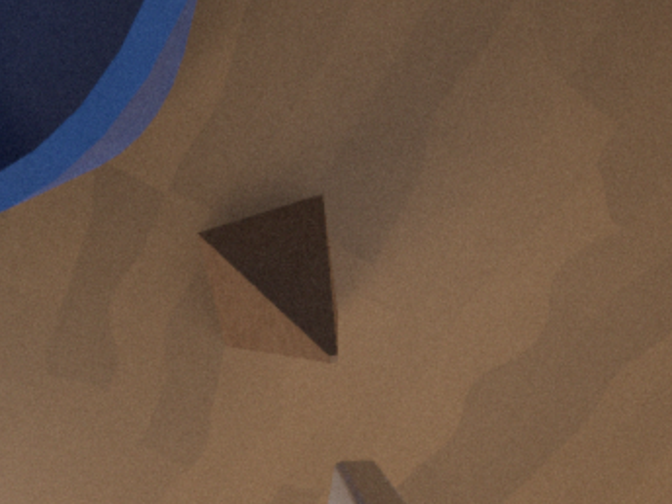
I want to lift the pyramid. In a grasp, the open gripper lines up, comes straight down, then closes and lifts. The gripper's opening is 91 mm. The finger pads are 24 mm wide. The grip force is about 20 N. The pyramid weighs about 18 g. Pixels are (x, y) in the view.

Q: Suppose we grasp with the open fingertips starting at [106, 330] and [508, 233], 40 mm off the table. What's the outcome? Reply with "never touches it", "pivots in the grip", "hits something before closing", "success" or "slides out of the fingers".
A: success
